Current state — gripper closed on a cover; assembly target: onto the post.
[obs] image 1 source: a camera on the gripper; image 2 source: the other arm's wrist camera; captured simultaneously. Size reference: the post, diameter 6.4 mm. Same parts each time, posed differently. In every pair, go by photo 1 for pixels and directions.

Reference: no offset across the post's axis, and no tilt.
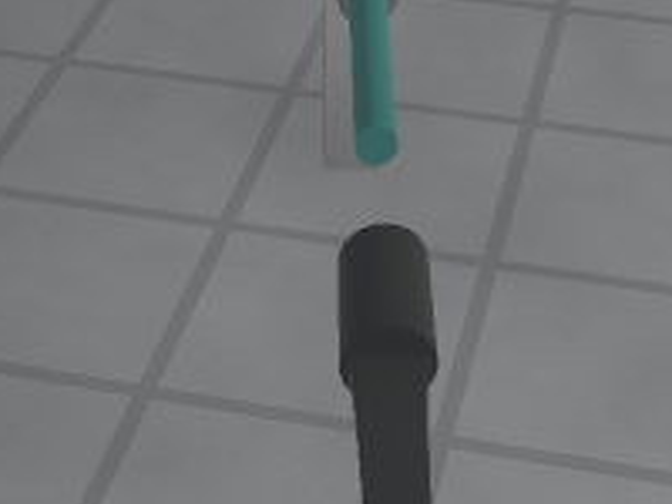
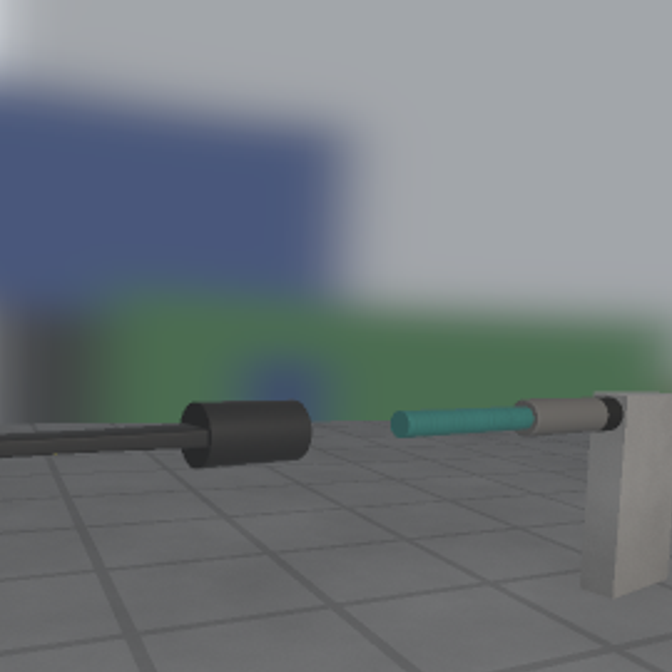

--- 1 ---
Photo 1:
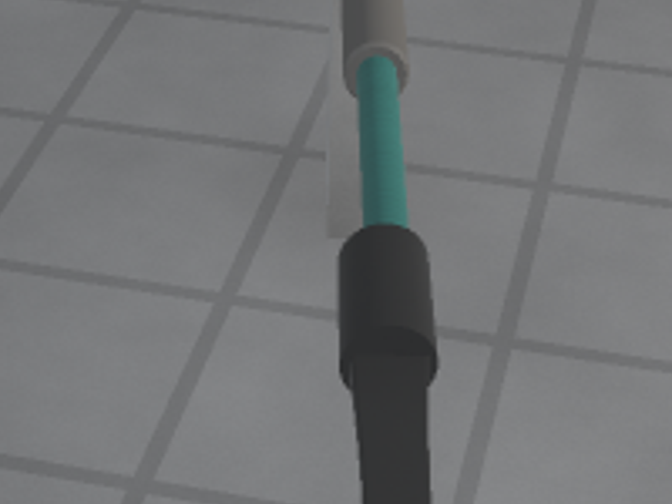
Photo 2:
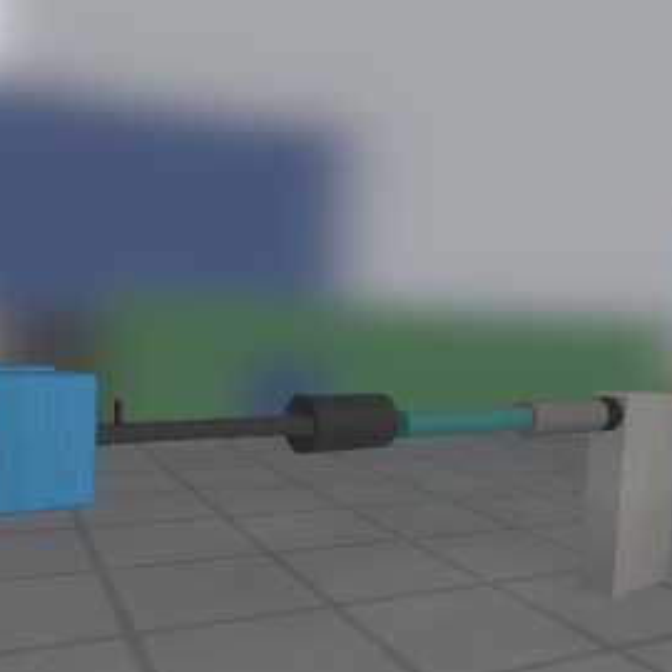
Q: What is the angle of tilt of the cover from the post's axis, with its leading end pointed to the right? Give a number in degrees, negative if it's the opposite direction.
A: 0.0
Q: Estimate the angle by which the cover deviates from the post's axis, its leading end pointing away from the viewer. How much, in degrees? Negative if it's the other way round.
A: 0.0
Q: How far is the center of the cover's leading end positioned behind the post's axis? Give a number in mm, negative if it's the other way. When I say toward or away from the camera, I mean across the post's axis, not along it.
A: -1
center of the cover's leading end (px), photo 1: (382, 262)
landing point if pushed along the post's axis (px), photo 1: (381, 240)
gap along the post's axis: 5 mm

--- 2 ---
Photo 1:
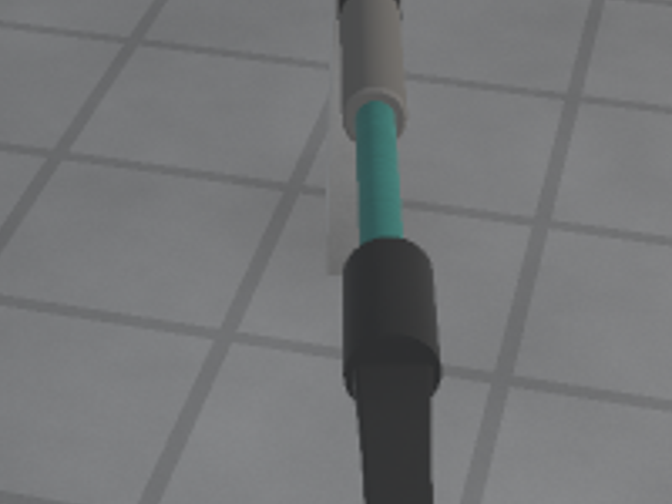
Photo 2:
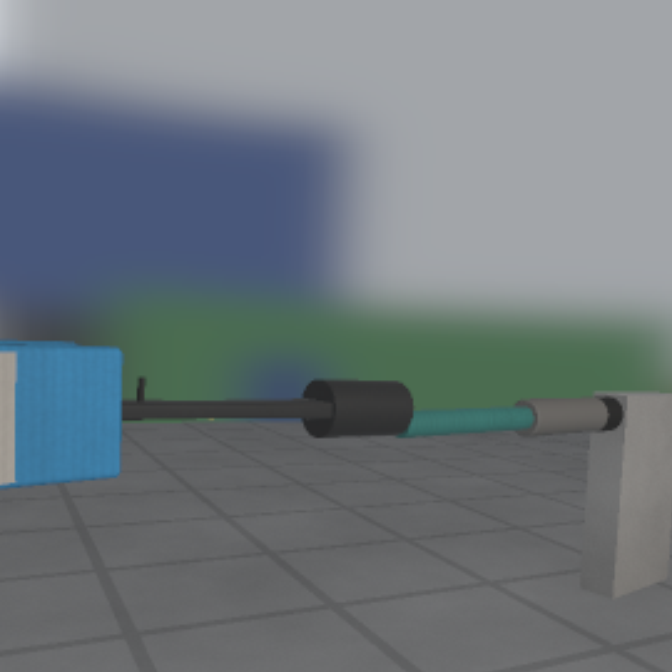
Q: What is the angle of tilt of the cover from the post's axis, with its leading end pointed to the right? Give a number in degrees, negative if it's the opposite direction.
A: 0.2
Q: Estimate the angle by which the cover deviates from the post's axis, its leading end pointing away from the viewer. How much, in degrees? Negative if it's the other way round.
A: 1.1
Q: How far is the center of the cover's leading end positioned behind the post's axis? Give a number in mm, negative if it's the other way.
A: -4
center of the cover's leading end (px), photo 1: (387, 275)
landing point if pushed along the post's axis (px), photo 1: (387, 268)
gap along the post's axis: 2 mm

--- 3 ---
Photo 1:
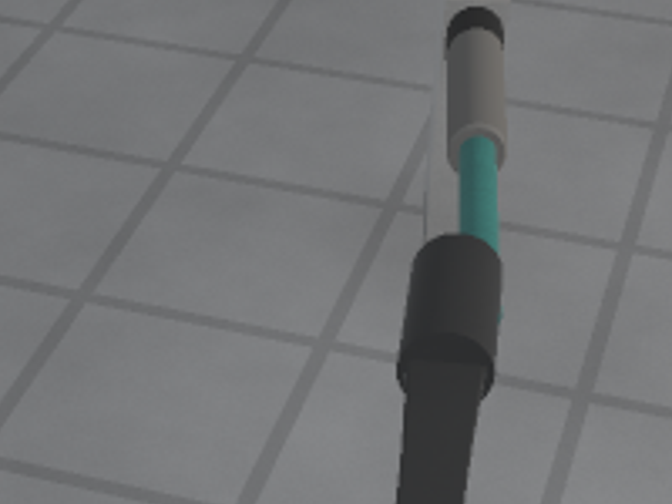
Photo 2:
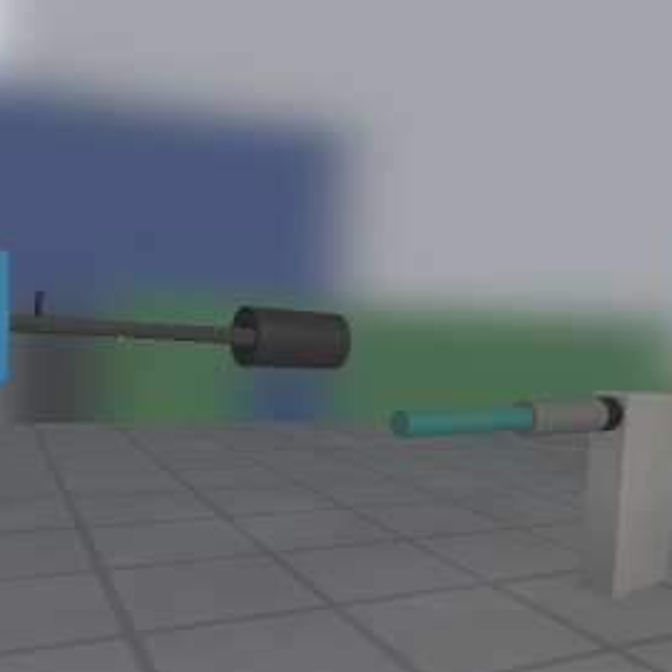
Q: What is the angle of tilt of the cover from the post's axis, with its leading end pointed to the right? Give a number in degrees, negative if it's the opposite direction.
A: 3.9
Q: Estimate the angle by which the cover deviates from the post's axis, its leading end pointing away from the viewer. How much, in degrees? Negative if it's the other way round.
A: 0.9
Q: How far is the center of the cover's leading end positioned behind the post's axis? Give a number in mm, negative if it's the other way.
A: -19
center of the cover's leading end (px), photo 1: (457, 272)
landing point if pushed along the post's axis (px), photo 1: (456, 207)
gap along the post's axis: 16 mm
